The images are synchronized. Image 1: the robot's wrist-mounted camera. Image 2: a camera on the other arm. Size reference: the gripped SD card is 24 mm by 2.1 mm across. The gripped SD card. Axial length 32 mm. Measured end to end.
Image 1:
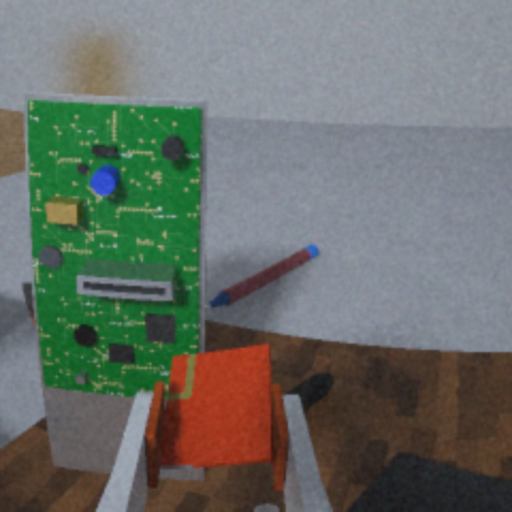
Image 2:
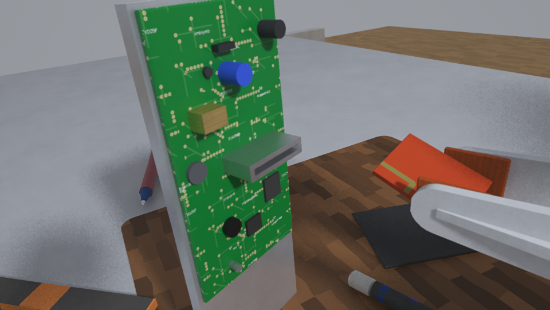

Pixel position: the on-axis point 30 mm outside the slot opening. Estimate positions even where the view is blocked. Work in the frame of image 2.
[352, 180]
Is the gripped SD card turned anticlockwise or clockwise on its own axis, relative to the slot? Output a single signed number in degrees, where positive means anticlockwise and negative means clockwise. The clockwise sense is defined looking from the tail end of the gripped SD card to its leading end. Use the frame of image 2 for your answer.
17
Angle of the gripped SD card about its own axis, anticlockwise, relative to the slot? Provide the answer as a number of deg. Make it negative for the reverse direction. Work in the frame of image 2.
17
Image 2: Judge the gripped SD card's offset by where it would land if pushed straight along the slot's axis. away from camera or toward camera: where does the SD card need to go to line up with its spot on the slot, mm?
toward camera, 26 mm
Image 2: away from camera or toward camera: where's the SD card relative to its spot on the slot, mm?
away from camera, 26 mm
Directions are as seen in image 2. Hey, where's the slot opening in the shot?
[277, 158]
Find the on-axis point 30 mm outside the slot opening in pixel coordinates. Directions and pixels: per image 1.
[103, 337]
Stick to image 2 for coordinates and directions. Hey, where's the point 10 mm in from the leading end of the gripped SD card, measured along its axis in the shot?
[415, 168]
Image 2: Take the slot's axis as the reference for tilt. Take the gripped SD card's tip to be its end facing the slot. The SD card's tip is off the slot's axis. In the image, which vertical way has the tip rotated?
Up
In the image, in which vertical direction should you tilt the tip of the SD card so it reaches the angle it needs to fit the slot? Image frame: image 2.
Down
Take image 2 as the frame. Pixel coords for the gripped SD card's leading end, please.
[391, 152]
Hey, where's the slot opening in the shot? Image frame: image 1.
[123, 288]
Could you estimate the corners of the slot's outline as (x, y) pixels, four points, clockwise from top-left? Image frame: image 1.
[83, 281], [165, 287], [165, 295], [83, 288]
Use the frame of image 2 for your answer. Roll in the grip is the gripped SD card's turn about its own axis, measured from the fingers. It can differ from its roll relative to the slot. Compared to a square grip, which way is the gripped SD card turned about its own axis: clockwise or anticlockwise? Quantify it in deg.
anticlockwise, 17 deg
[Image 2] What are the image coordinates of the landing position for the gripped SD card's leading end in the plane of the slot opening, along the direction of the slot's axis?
[322, 136]
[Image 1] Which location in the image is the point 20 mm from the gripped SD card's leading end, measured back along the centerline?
[217, 419]
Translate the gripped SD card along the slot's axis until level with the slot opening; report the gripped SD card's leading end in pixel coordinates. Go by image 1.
[221, 300]
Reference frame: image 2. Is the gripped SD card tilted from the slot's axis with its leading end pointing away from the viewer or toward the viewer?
toward
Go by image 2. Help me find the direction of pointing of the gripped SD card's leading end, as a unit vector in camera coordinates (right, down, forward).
[-0.72, -0.54, 0.43]
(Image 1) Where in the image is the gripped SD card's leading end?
[221, 352]
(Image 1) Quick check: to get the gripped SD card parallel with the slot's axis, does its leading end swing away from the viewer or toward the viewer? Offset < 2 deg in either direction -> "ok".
away
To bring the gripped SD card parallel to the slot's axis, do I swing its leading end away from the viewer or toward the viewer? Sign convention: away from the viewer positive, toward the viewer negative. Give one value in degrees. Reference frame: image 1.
21
